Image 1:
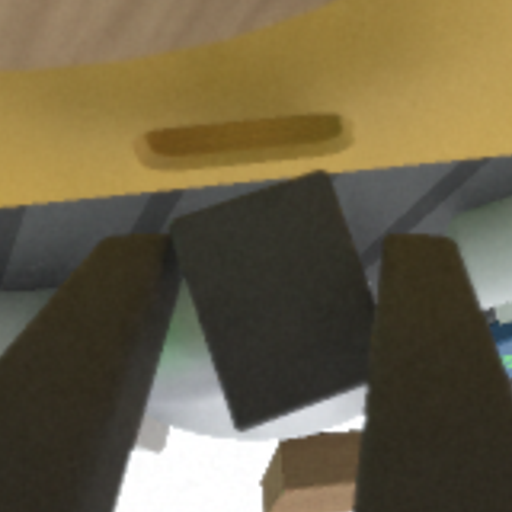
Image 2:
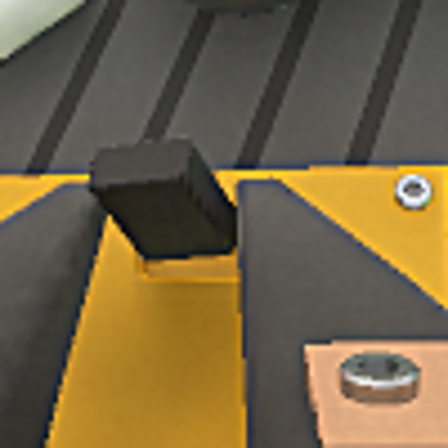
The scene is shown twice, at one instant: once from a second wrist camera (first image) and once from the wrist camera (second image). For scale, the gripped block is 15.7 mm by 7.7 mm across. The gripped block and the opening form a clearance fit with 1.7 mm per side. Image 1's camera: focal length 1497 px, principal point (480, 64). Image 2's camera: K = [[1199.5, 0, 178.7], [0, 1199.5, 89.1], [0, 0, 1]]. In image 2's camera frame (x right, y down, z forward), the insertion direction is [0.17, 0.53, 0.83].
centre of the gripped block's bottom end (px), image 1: (247, 199)
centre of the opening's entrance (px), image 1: (245, 143)
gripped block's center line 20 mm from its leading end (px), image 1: (316, 400)
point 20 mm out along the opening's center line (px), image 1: (261, 345)
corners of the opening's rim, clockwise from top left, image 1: (139, 135), (341, 115), (343, 150), (155, 170)
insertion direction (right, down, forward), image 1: [-0.13, -0.93, 0.36]
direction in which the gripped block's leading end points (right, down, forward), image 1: [-0.35, -0.92, 0.18]
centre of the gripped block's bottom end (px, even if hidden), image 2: (192, 239)
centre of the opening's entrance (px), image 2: (198, 243)
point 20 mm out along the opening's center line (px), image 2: (177, 185)
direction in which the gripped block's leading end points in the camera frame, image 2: [0.39, 0.62, 0.68]
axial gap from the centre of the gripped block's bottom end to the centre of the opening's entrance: 6 mm
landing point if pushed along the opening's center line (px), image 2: (198, 256)
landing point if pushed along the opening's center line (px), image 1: (242, 136)

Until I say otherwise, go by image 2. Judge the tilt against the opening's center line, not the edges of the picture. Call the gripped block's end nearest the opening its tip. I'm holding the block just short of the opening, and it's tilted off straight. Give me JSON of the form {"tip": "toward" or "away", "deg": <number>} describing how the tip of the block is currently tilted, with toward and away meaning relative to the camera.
{"tip": "toward", "deg": 13.2}

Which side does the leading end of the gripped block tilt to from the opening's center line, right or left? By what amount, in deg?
right, 9.6 degrees

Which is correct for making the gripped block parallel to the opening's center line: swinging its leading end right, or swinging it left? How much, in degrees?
left, 9.6 degrees

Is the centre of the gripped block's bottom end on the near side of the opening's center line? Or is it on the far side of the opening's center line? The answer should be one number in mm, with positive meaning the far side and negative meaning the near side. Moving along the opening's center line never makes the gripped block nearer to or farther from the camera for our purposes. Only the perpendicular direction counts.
-2

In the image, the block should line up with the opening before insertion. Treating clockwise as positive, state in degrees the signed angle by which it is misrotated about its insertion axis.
+3.4°

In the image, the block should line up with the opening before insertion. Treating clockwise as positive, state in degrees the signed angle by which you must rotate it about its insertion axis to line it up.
-3.4°

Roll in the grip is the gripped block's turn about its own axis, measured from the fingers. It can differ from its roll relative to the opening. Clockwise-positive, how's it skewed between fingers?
+9.6°

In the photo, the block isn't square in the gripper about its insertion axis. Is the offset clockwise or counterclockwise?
Clockwise

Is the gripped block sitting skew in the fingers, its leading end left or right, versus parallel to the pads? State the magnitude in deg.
right, 20.5 degrees
